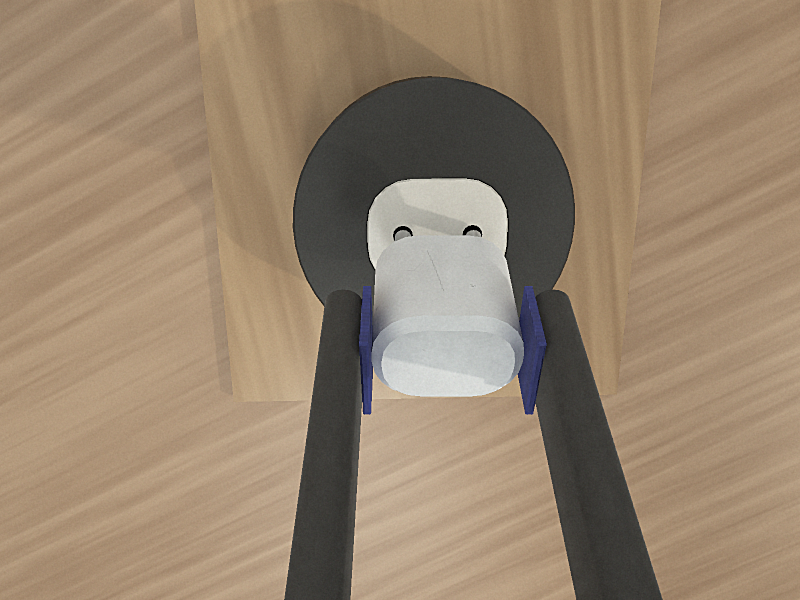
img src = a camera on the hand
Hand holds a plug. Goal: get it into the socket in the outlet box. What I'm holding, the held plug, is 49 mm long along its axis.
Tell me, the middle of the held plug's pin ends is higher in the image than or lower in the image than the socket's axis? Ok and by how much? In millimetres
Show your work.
Tip at [438, 235], socket at [437, 235]
Gap along the axis ≈ 1.0 mm
Pushed straight in, it lands at [437, 235]
Its miss has a component of 0.1 px toward the top of the picture
Scale that way ≈ 3.57 px/mm
Offset = 0.1 / 3.57 = 0.0 mm
Answer: 0.0 mm
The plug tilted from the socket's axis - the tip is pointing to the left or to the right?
Right
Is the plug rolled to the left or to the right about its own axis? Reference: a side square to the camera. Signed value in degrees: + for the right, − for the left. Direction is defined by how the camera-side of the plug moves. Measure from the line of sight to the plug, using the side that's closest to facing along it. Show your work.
Across its tip, its midline runs from [395, 235] to [480, 235]
Square to the camera, that would run from [395, 239] to [480, 232]
So it's rolled about 6° to the right
Answer: 6
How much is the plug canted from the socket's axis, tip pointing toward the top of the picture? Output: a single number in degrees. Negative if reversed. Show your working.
Tip at [438, 235]
30 mm back along its center line: [443, 307]
If it were straight, that would be at [449, 267]
The difference has a component of 42.0 px toward the bottom of the picture
At about 4.08 px/mm, that's 42.0 / 4.08 = 10.3 mm
Its tail end leans asin(10.3 / 30) = 20° that way, so its tip points toward the top of the picture
Answer: 20
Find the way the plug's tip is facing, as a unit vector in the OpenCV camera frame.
[0.00, -0.63, 0.77]
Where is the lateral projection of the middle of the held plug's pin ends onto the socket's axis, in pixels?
[438, 236]
